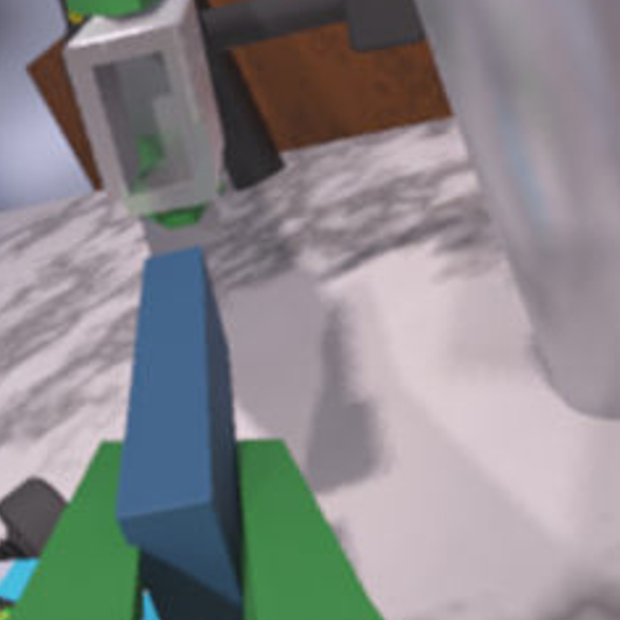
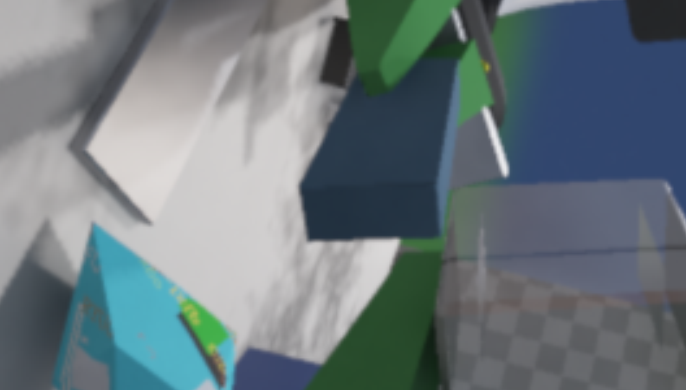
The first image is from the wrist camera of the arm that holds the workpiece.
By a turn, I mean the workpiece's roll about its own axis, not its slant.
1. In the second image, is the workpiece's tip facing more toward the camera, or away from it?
Toward
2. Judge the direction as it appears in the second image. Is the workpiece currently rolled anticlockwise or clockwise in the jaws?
Clockwise
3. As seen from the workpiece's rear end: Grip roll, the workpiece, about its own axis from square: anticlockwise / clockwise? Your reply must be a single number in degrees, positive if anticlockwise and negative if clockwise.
14
